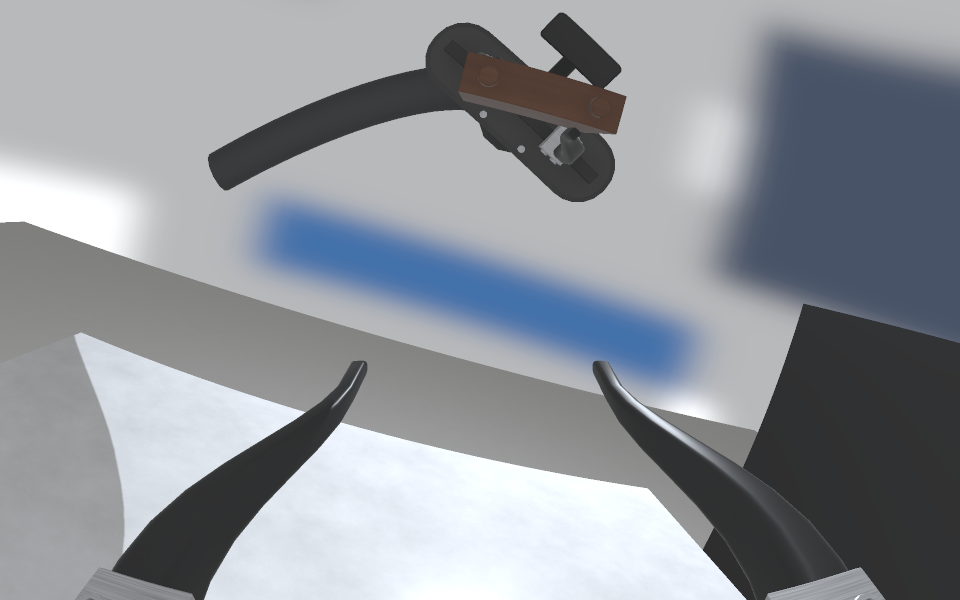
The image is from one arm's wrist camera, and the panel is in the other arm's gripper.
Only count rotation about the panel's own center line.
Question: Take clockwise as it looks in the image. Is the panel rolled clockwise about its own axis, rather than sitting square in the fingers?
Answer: no

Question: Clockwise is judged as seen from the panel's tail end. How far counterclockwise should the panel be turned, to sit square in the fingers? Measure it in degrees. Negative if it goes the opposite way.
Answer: 29
